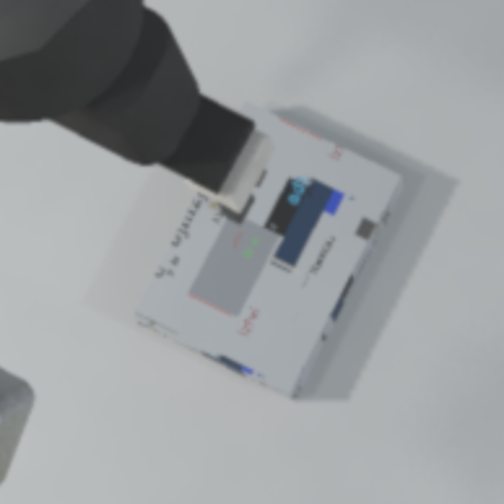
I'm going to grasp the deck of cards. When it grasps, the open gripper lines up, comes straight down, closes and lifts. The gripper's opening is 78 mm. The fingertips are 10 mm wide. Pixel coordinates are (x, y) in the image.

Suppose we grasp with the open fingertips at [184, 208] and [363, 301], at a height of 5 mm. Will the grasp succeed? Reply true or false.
true
